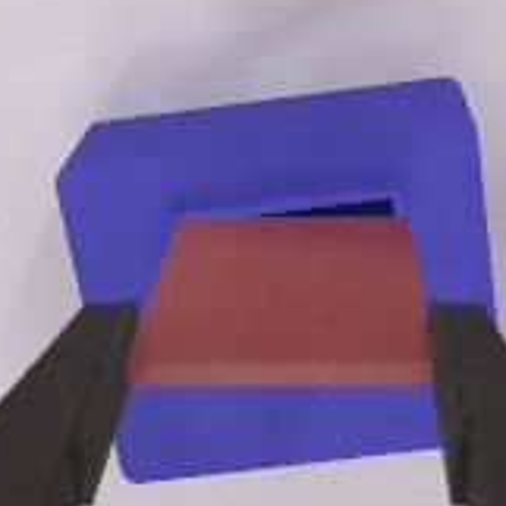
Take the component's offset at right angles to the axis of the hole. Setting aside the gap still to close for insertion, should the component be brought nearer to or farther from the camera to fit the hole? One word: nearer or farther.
farther
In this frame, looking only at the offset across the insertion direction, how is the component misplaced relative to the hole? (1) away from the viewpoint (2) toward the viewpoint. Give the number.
2
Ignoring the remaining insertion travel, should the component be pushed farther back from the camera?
Yes.
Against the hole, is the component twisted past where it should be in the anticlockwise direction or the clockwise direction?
clockwise
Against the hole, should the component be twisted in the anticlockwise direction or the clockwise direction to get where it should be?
anticlockwise
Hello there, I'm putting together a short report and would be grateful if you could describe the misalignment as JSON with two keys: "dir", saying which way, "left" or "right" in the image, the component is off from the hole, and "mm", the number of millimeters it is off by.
{"dir": "right", "mm": 1.8}
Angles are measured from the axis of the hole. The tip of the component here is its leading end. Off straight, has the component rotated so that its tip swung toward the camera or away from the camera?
Away from the camera
